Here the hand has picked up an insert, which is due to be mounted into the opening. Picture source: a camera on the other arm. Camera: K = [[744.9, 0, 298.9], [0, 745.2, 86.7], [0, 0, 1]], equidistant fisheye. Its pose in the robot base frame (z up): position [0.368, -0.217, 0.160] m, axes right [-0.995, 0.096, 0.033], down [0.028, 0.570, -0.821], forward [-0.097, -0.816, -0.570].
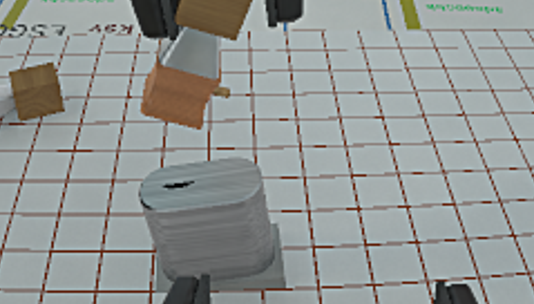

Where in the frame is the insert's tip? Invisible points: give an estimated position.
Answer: [166, 121]

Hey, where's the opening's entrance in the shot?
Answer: [177, 185]

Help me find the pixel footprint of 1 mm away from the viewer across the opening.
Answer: 2.8

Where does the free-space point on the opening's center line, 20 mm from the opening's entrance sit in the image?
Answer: [160, 118]

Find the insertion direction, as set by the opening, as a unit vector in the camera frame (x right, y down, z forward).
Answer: [0.09, 0.81, 0.58]

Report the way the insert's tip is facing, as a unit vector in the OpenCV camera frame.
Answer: [-0.37, 0.76, 0.54]

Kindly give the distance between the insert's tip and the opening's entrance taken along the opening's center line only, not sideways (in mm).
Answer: 19.4 mm

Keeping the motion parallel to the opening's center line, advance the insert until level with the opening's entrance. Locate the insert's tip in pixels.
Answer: [183, 186]

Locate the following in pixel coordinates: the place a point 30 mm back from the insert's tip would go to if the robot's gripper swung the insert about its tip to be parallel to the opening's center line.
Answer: [137, 0]

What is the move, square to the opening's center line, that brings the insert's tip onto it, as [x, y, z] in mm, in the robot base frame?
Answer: [1.3, -0.4, -0.2]

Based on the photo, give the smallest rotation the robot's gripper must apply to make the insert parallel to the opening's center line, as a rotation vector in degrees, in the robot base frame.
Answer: [2, 27, 0]

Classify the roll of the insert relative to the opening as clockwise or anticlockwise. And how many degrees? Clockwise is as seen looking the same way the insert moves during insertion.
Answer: Can't tell exactly from this view: probably between 14 degrees clockwise and 16 degrees anticlockwise. A closer look or another angle would help.

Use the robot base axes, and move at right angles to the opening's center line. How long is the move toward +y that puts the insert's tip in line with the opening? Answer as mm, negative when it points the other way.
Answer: -0.4

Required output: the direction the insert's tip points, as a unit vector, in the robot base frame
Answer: [0.34, -0.04, -0.94]

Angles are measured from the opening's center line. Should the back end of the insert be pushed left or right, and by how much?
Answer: Left, 26°

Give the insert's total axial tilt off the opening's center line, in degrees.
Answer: 27 degrees
